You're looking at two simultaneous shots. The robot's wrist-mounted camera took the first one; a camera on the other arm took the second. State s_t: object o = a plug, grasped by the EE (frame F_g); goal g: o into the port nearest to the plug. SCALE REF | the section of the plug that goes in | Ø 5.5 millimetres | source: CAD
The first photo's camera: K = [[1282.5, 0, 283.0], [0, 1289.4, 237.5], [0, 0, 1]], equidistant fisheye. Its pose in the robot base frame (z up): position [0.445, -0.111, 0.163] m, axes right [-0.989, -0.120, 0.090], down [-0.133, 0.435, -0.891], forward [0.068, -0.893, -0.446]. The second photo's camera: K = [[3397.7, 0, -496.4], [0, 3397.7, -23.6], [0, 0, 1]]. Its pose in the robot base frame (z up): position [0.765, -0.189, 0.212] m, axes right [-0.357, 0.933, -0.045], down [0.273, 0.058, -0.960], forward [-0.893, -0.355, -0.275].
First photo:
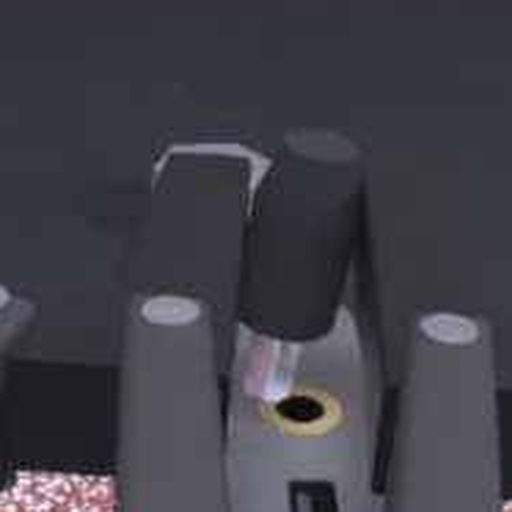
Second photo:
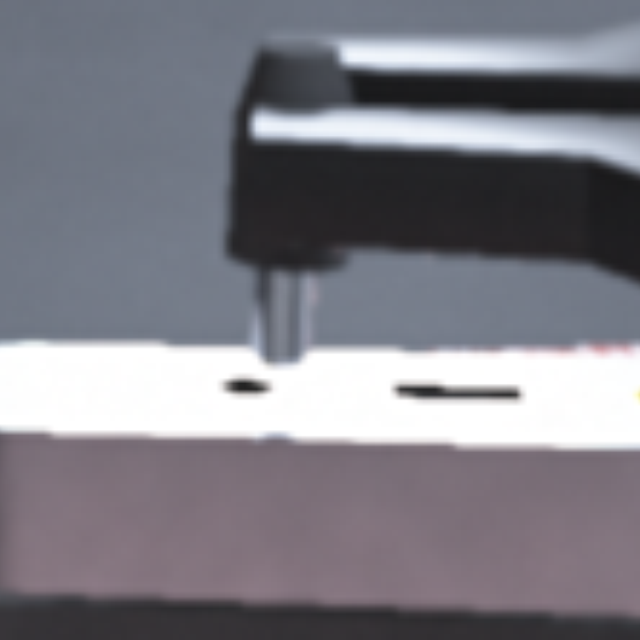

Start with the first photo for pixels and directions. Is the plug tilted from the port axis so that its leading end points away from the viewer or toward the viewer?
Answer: away
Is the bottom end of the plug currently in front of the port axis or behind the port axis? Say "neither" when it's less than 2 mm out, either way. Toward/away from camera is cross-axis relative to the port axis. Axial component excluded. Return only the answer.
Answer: in front
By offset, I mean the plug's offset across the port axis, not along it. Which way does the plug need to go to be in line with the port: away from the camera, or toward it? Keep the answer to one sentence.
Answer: It needs to go away from the camera.
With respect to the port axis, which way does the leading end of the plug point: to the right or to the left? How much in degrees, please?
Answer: 6° left
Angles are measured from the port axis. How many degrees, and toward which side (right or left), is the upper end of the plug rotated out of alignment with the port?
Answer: 6° to the right
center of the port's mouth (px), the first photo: (300, 409)
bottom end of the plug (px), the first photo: (265, 392)
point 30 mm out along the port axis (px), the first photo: (326, 178)
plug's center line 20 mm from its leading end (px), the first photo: (299, 242)
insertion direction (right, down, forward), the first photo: [-0.09, 0.89, 0.45]
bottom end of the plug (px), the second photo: (279, 366)
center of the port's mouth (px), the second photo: (245, 387)
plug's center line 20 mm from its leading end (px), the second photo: (292, 166)
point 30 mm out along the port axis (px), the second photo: (250, 98)
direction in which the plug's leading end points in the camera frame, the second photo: [-0.02, 0.98, 0.19]
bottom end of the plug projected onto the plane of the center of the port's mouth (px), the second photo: (278, 406)
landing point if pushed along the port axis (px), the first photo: (262, 422)
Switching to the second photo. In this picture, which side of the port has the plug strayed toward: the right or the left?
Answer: It has strayed toward the right.
